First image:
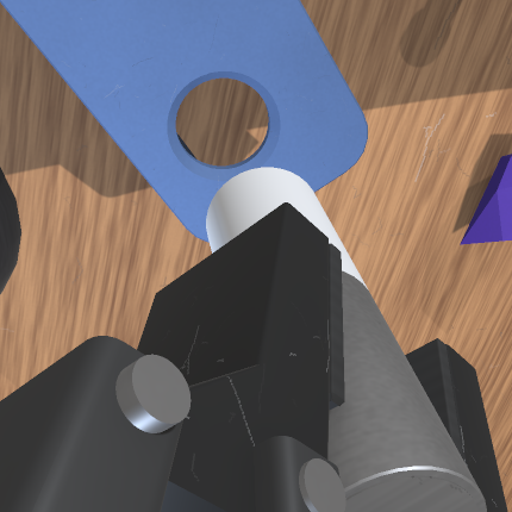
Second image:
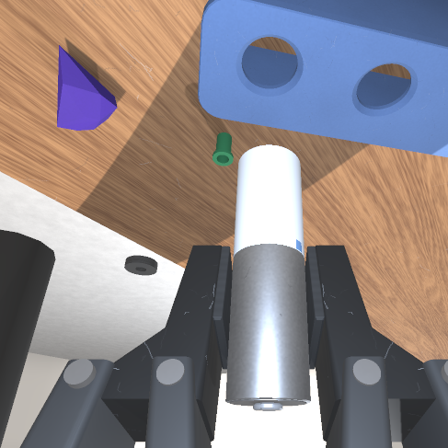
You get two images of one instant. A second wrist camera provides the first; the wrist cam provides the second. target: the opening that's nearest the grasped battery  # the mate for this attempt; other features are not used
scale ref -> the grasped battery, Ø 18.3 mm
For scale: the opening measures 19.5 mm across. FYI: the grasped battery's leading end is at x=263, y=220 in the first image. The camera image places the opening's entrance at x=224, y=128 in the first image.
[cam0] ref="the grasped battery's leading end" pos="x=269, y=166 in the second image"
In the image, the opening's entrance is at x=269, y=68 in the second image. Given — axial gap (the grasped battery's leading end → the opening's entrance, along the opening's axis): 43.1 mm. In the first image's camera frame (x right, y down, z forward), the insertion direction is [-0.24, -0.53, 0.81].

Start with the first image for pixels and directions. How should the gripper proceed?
It's lined up and straight, so guide it straight in.

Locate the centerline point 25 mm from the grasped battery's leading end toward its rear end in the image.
x=297, y=304

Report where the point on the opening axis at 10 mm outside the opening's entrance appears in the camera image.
x=231, y=146

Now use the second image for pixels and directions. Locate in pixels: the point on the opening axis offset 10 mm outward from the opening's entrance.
x=269, y=87

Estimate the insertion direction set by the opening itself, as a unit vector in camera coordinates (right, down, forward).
[0.00, -0.90, 0.44]

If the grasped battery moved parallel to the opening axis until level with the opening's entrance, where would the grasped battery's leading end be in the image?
x=269, y=69

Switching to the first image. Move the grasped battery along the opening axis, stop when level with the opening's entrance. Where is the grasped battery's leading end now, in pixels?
x=226, y=126

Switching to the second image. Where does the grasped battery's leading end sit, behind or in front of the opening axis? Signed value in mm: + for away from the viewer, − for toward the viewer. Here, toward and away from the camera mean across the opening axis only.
0.5
